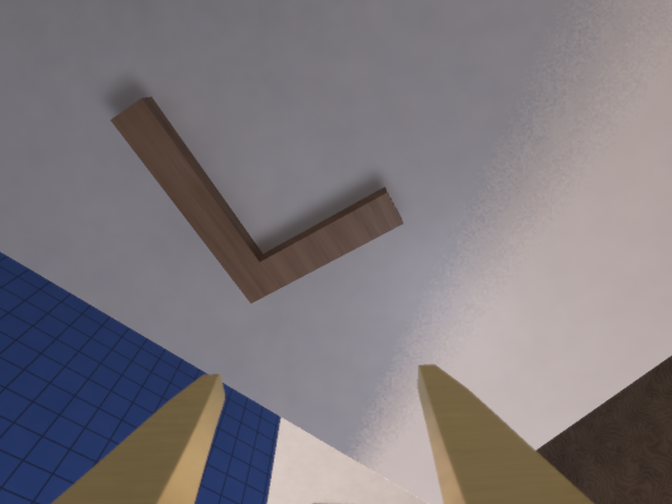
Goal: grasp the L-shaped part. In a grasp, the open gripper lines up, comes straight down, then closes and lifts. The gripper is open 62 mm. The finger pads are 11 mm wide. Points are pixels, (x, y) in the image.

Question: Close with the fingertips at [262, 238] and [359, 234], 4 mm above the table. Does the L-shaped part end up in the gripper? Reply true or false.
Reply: false
